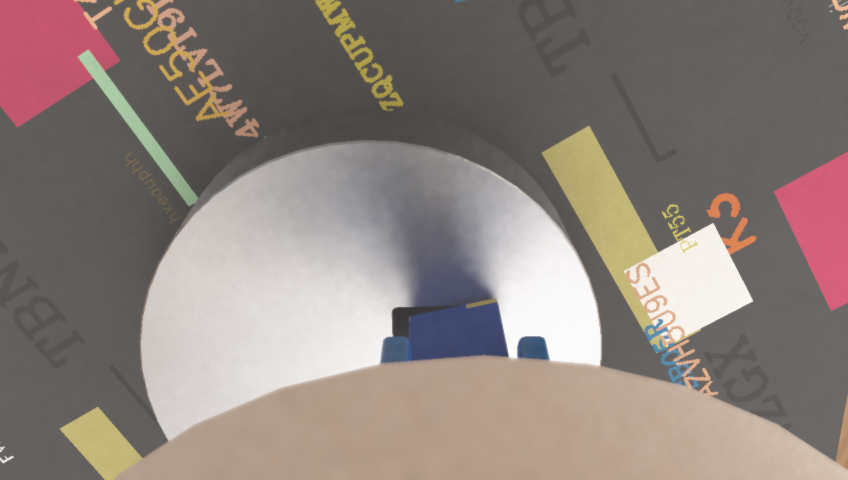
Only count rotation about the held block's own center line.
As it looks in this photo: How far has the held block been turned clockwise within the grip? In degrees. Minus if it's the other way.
-12

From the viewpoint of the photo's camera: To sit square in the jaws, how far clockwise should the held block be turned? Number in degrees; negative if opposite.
12

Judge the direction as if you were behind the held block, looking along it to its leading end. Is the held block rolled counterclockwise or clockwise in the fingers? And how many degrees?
Counterclockwise, 12°

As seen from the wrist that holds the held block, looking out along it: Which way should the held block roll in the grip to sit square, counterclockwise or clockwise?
Clockwise
